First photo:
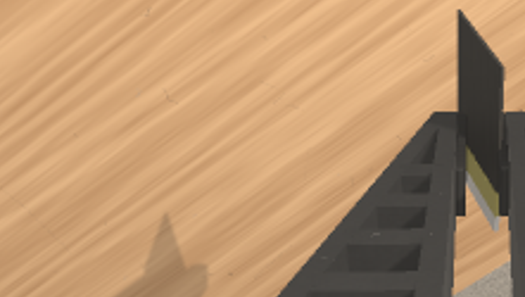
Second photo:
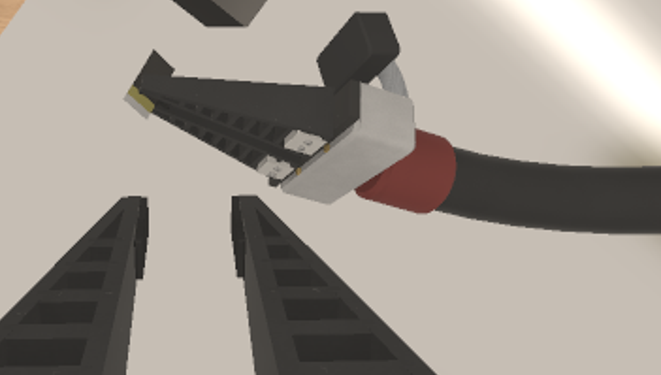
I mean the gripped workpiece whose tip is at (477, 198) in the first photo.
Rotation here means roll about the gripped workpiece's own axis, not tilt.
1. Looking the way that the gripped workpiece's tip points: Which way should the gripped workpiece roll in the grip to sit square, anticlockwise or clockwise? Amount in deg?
clockwise, 25°
